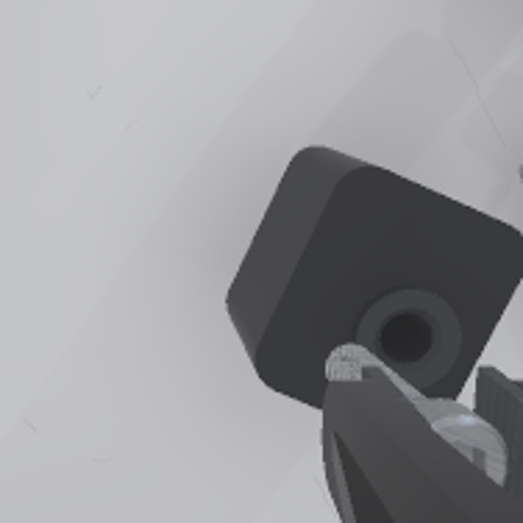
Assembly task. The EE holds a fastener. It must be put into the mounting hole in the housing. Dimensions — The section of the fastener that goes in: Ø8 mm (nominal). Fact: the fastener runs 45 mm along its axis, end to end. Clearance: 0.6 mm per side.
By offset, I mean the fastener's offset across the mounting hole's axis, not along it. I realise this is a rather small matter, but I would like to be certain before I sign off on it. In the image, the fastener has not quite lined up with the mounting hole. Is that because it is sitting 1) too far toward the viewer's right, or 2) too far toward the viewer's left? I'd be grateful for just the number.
2

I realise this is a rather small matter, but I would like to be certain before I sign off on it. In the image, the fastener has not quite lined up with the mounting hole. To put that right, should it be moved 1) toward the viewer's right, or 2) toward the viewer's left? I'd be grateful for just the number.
1
